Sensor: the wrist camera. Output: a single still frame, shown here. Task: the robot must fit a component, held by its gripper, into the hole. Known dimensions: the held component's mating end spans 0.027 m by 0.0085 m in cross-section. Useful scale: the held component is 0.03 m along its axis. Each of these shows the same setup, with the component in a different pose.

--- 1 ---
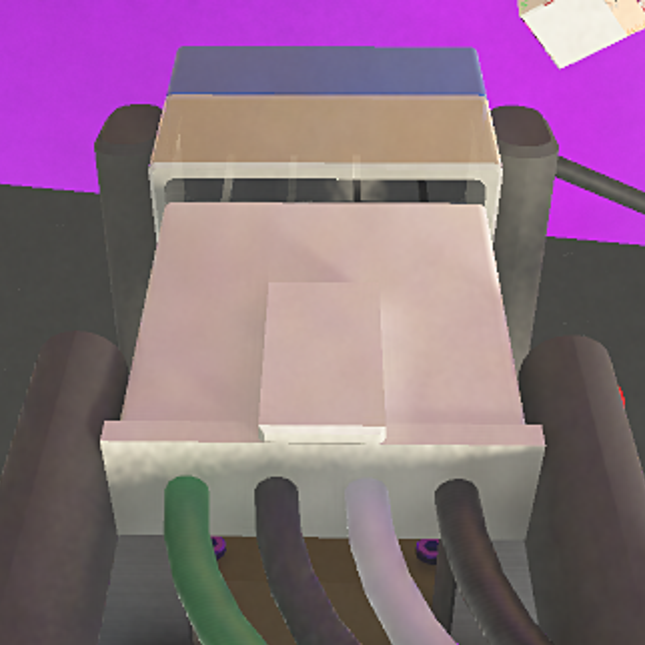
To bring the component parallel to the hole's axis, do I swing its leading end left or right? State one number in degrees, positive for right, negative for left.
0

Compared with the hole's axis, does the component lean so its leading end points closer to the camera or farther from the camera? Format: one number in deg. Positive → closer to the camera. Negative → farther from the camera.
0

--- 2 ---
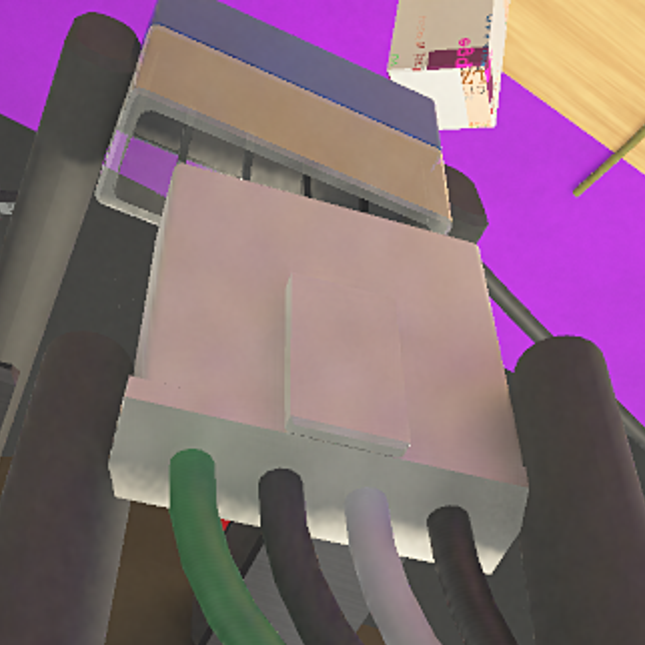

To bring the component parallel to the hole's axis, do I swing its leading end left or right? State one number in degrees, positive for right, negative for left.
1

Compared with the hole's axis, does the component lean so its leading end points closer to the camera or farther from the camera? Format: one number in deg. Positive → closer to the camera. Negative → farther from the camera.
0

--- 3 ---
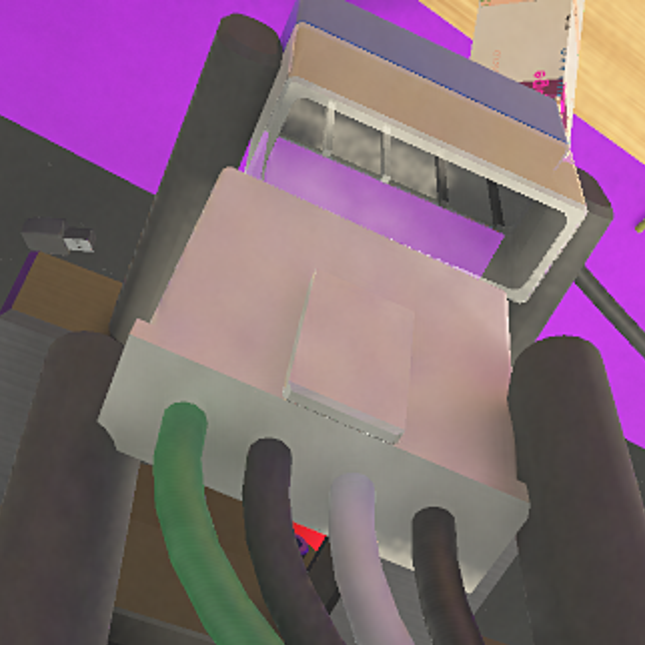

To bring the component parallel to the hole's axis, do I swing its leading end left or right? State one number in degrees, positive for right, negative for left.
-4

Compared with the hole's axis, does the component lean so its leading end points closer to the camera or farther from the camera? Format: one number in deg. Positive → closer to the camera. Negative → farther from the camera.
-5

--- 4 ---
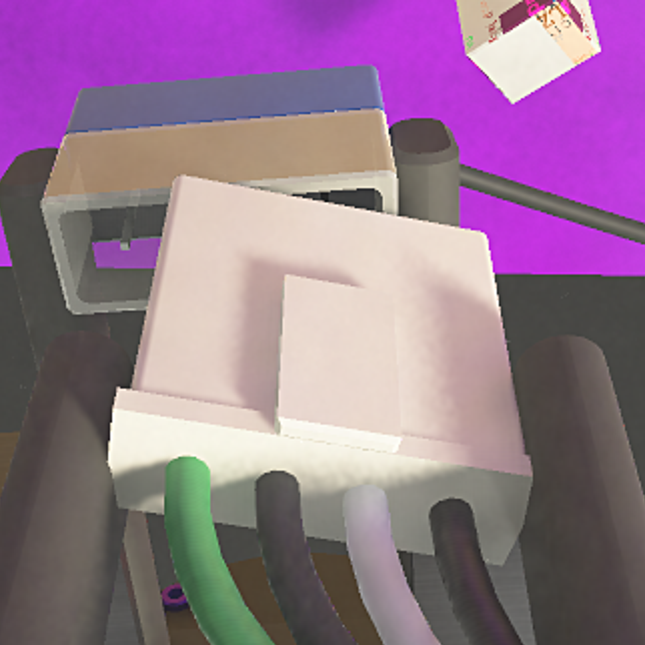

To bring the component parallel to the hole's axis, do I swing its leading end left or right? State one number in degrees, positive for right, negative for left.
-2

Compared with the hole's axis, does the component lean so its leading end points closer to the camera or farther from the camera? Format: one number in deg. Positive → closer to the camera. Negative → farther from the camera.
3

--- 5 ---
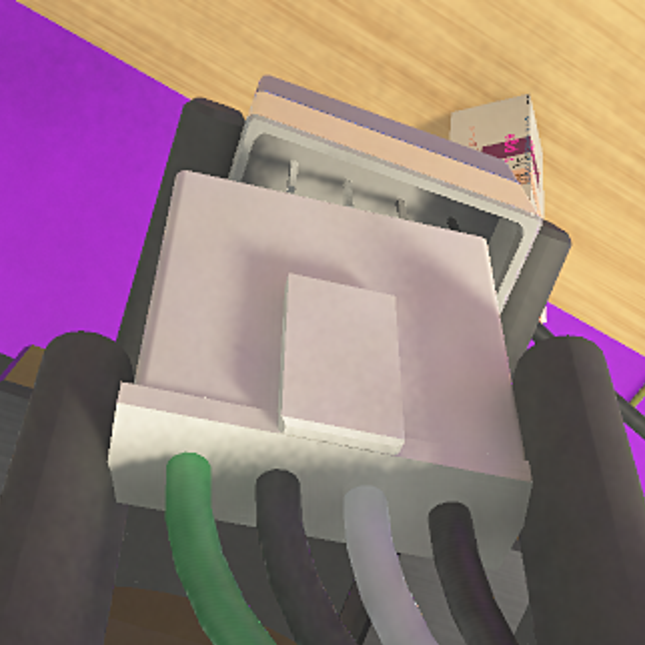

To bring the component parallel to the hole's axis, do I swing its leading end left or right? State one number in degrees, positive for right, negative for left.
-1

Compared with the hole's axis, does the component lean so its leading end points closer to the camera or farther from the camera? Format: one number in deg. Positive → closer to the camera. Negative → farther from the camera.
16

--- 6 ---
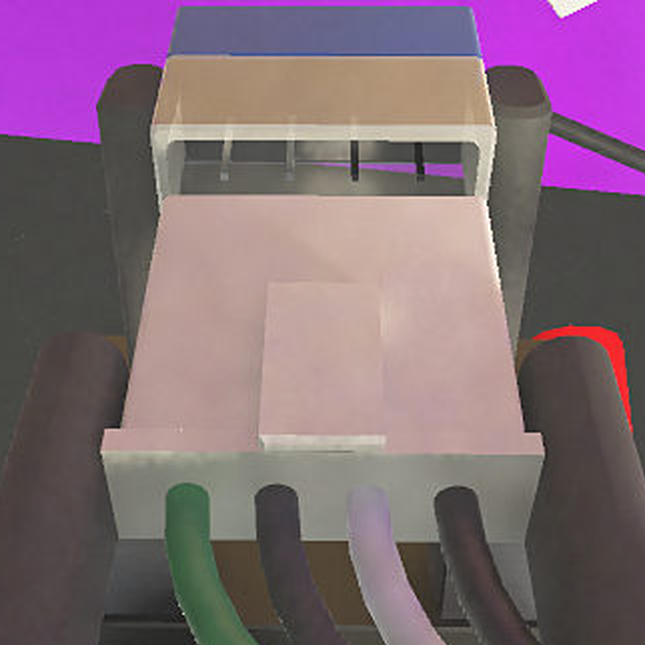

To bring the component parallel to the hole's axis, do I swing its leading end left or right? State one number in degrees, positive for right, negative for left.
0

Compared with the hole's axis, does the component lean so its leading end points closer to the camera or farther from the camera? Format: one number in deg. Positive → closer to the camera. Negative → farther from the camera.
0

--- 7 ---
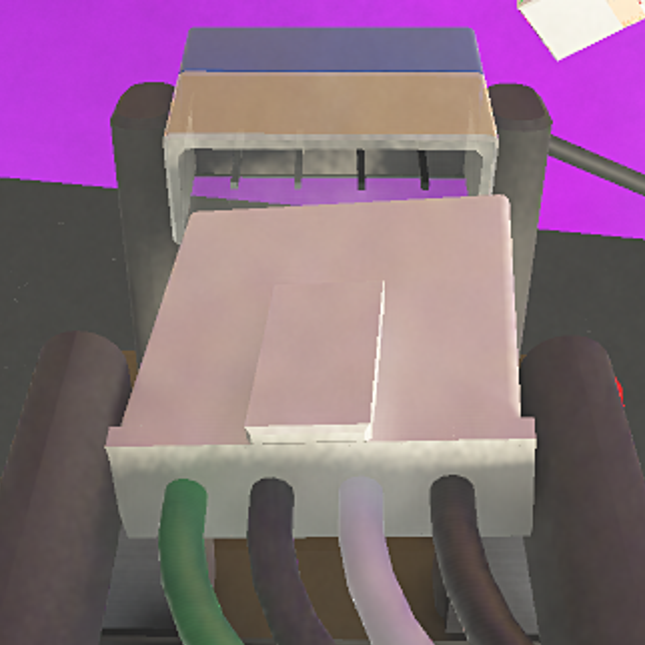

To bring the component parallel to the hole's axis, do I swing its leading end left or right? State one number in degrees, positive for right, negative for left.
-5

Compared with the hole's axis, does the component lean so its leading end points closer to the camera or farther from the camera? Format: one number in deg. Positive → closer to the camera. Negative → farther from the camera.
0

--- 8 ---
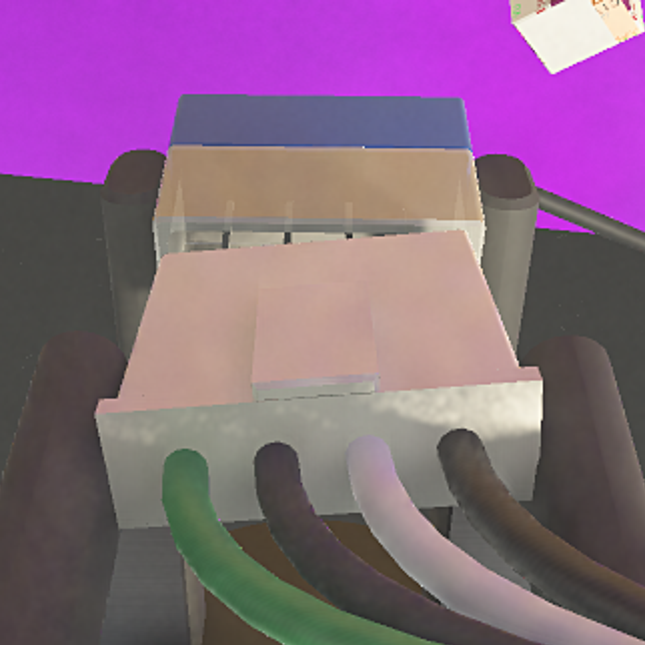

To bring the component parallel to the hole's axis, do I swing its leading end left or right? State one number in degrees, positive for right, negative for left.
1

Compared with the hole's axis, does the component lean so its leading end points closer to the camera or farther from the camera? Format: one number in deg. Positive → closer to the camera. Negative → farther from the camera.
-15
